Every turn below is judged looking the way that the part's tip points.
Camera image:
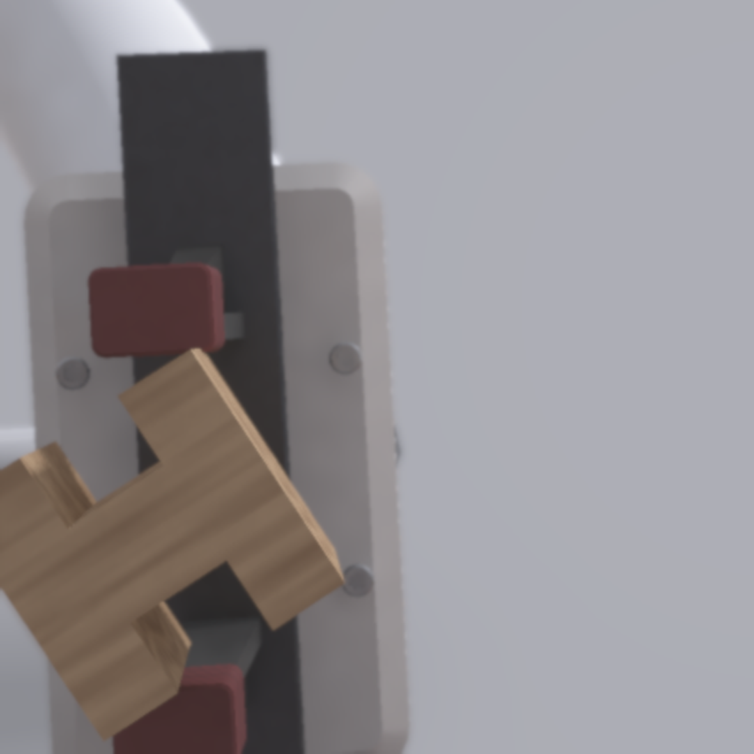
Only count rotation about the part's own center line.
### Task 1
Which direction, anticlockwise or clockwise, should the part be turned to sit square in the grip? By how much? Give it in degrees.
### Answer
anticlockwise, 30°

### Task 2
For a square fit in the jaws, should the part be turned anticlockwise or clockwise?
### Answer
anticlockwise
